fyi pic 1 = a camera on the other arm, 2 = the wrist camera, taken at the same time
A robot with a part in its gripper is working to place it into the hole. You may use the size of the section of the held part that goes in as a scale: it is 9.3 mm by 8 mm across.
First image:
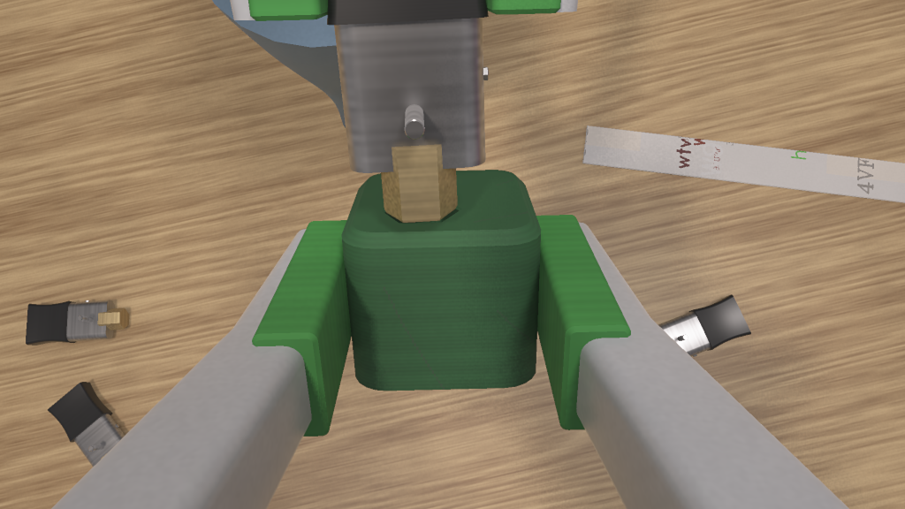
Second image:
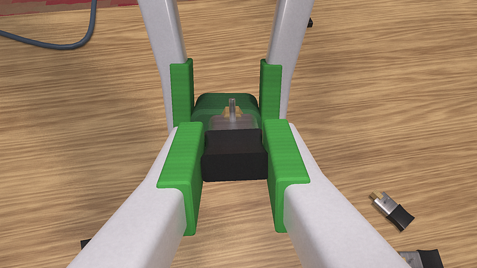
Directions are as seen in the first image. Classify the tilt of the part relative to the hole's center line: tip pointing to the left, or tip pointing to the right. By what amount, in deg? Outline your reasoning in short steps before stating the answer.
Tip at (421, 210)
20 mm back along its center line: (410, 46)
If it were straight, that would be at (413, 46)
The difference has a component of 3.8 px to the left
At about 8.78 px/mm, that's 3.8 / 8.78 = 0.4 mm
Its back end leans asin(0.4 / 20) = 1° that way, so its tip points to the right
Answer: 1° right
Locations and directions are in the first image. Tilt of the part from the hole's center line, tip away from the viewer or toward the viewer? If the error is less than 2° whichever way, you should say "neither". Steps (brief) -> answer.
Tip at (421, 210)
20 mm back along its center line: (410, 46)
If it were straight, that would be at (413, 46)
The difference has a component of 0.2 px toward the viewer
At about 1.09 px/mm, that's 0.2 / 1.09 = 0.2 mm
Its back end leans asin(0.2 / 20) = 1° that way, so its tip points away from the viewer
Answer: neither
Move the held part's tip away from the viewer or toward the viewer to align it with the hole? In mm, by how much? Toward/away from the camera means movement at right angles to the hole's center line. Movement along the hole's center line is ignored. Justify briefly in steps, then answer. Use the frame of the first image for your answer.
The first image: tip at (421, 210), hole at (421, 209)
The second image: tip at (232, 116), hole at (233, 134)
Let g be the gap along the axis, d the offset away from the first image's camera, and s the offset to the right in the first image
s ≈ -0.1 mm
In the first image it looks 0.0 mm out along the axis: 0.94 g + 0.35 d = 0.0
In the second image it looks -6.4 mm out along the axis: 0.38 g + 0.92 d + 0.04 s = -6.4
Solving: g = 3.1 mm, d = -8.2 mm
Answer: 8.2 mm away
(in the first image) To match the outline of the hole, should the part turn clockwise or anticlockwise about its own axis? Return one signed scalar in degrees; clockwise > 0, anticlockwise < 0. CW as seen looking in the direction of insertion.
2
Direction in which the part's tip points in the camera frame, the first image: [0.04, 0.91, 0.42]
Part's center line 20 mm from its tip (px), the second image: (233, 137)
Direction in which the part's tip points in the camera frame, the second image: [-0.04, -0.37, 0.93]
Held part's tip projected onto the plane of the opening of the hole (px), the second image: (232, 113)
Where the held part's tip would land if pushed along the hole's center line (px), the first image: (422, 232)
